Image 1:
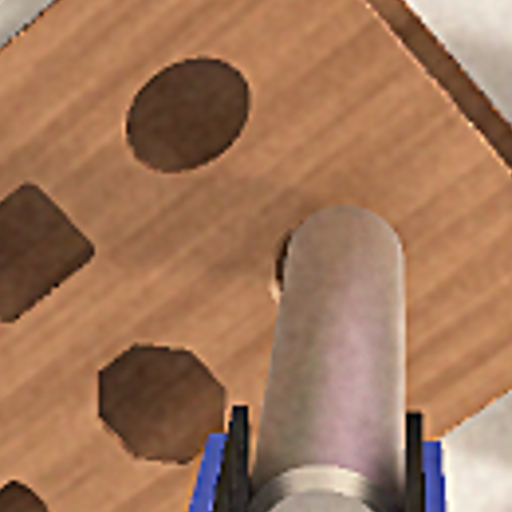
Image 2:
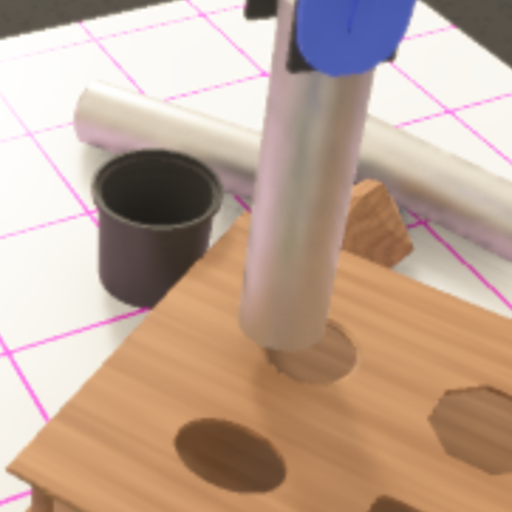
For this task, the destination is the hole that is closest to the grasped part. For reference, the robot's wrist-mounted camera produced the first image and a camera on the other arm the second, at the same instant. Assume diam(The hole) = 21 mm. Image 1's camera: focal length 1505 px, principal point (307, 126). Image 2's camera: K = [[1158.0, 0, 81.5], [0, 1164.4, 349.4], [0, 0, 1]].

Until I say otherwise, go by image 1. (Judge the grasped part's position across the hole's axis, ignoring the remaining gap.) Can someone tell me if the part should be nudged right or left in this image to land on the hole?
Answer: It should be nudged left.

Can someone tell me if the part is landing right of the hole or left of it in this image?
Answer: It's landing right of it.

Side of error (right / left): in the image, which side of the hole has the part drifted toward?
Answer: Right

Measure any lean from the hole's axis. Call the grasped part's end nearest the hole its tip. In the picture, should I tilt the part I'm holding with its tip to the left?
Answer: No

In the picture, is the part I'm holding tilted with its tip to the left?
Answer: Yes

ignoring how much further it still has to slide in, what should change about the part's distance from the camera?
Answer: make it farther
